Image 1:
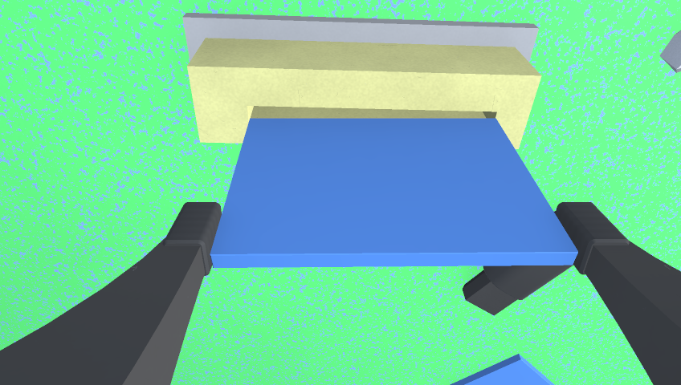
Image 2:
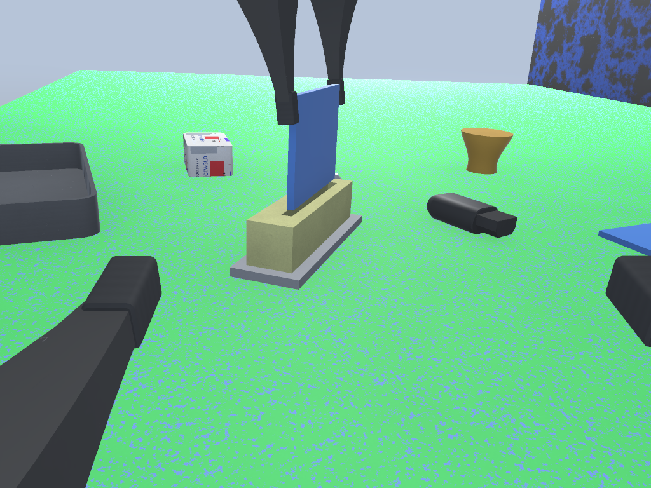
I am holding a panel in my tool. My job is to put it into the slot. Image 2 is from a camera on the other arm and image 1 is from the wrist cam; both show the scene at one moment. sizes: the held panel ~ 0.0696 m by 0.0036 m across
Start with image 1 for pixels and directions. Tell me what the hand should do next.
It's lined up and straight, so slide it straight in.
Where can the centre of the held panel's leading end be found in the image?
(373, 123)
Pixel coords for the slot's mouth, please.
(372, 117)
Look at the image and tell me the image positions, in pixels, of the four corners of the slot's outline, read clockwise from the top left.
(247, 105), (497, 111), (492, 128), (248, 123)
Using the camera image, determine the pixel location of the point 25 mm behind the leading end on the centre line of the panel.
(381, 173)
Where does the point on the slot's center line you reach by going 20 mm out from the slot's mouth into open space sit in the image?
(378, 154)
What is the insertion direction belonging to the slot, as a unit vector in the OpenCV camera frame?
[-0.02, -0.60, 0.80]
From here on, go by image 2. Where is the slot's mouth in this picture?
(311, 197)
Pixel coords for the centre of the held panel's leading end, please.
(313, 192)
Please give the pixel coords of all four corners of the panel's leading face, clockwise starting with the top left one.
(286, 209), (328, 177), (334, 178), (293, 210)
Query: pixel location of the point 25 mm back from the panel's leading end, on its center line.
(315, 146)
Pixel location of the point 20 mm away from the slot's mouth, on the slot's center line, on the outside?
(313, 160)
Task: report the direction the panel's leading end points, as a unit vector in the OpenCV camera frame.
[-0.05, 0.93, 0.35]
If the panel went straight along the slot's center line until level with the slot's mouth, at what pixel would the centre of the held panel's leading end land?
(312, 197)
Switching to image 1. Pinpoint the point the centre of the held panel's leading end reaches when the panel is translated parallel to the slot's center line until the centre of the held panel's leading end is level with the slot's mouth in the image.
(372, 119)
